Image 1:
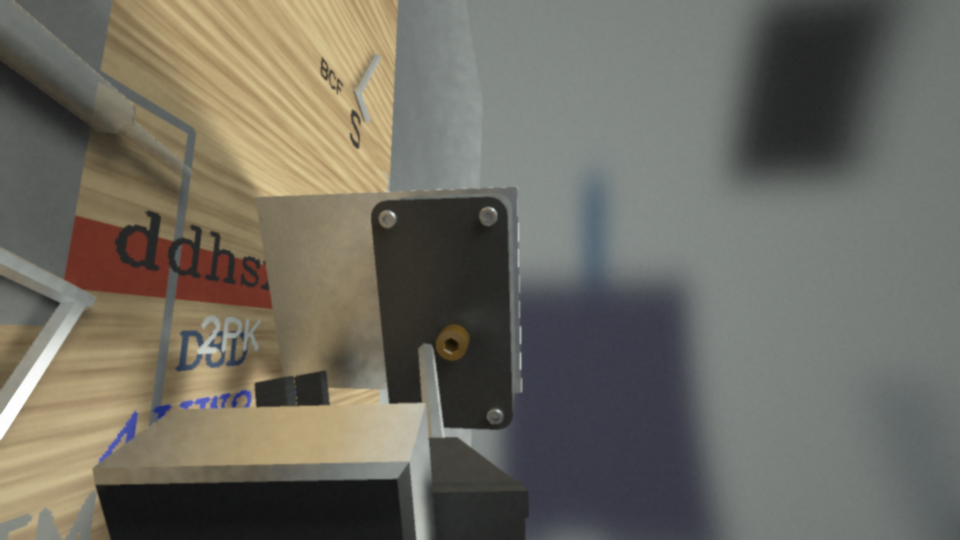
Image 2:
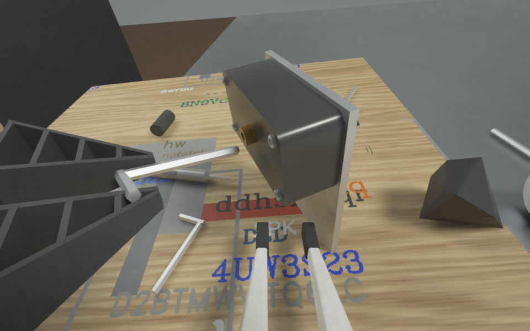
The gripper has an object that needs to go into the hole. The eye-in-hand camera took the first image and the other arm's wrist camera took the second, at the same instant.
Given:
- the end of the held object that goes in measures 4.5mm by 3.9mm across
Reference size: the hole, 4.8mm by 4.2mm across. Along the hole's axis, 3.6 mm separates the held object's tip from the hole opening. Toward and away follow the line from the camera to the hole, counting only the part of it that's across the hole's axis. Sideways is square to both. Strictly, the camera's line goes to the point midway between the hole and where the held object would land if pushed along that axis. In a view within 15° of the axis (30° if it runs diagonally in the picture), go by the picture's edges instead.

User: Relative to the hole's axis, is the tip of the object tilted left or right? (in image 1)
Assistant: Left

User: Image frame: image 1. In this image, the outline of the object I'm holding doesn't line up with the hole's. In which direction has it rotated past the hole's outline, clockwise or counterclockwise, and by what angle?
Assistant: Counterclockwise, 12.5°.

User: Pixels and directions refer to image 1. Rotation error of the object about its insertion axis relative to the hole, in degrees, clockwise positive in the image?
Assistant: -12.5

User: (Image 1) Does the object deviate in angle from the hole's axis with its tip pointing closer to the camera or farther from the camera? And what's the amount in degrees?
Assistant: 3.8° closer

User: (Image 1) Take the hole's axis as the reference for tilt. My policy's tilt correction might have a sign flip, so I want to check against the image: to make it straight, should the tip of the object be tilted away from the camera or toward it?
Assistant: The tip should be tilted away from the camera.
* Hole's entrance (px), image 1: [451, 345]
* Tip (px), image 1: [425, 348]
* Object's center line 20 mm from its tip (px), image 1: [430, 398]
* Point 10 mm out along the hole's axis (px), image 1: [444, 360]
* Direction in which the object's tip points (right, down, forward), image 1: [-0.18, -0.43, 0.88]
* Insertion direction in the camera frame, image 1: [0.12, -0.22, 0.97]
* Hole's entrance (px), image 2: [242, 136]
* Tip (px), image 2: [237, 149]
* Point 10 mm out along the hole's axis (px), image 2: [222, 143]
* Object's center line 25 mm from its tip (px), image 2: [187, 161]
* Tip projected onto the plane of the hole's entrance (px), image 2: [244, 147]
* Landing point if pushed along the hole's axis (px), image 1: [429, 343]
